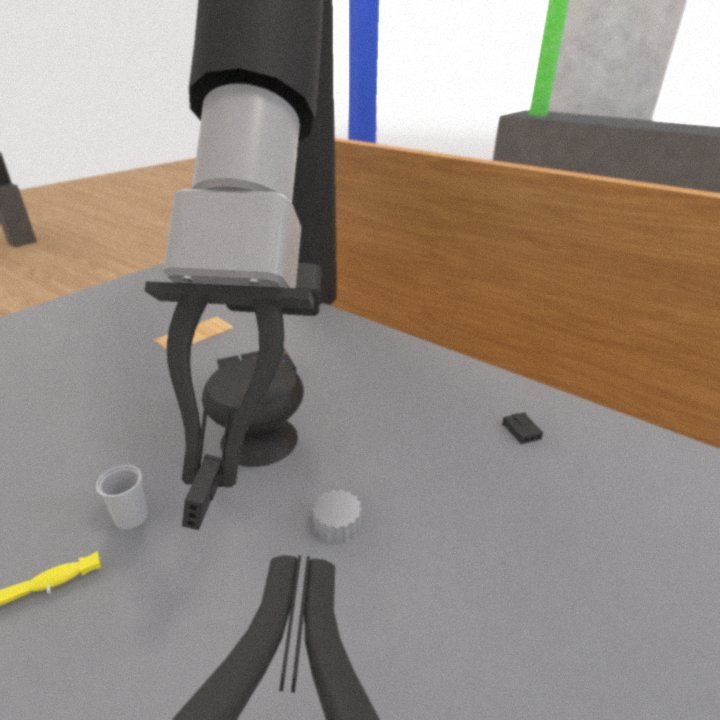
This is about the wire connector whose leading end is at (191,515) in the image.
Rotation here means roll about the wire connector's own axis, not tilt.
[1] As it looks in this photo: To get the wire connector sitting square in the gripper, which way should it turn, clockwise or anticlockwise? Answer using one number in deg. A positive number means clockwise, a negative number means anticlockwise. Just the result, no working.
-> -15
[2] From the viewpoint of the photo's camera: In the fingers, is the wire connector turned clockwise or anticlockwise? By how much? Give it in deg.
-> clockwise, 15°
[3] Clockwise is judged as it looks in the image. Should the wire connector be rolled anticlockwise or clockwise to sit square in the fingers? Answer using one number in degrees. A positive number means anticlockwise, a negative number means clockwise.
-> +15
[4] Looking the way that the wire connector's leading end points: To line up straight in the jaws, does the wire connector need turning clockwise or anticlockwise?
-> clockwise
